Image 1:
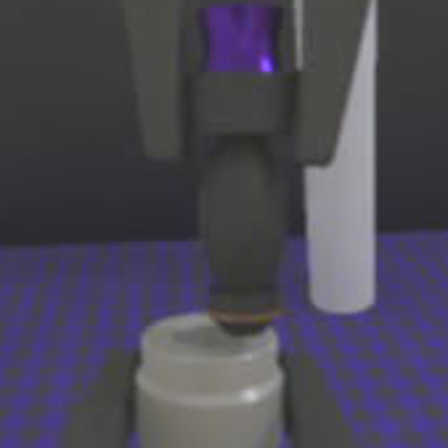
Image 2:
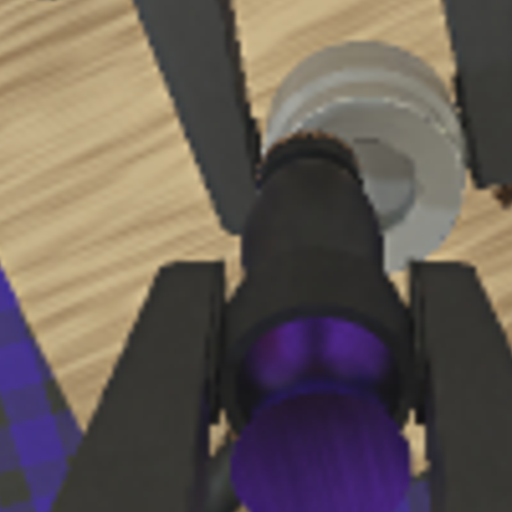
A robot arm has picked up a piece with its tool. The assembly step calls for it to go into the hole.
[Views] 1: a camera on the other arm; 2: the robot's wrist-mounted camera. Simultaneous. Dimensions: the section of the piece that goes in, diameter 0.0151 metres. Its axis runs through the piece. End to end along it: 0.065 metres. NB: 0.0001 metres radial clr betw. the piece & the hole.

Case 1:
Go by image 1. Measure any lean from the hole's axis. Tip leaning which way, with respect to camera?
Toward the camera.
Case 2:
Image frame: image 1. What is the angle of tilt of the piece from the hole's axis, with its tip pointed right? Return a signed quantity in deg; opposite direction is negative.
+1
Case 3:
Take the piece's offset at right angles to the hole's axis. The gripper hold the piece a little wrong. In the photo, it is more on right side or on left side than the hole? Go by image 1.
Right side
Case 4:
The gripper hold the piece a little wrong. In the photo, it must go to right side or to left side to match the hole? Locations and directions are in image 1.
Left side
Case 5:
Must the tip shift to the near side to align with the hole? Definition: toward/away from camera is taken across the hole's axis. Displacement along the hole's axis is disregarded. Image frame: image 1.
no
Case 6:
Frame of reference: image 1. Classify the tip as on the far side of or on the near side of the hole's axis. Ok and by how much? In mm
near side, 6.6 mm
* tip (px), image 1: [244, 331]
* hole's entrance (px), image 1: [209, 334]
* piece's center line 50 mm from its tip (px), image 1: [241, 89]
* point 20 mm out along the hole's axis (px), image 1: [209, 245]
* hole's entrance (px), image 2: [366, 189]
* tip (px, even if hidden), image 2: [308, 165]
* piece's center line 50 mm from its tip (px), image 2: [317, 375]
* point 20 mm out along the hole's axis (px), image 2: [370, 249]
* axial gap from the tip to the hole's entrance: 3.1 mm
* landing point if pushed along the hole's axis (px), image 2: [309, 157]
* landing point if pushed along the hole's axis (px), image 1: [244, 345]
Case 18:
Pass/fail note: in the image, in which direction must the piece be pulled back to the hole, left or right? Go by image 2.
Right
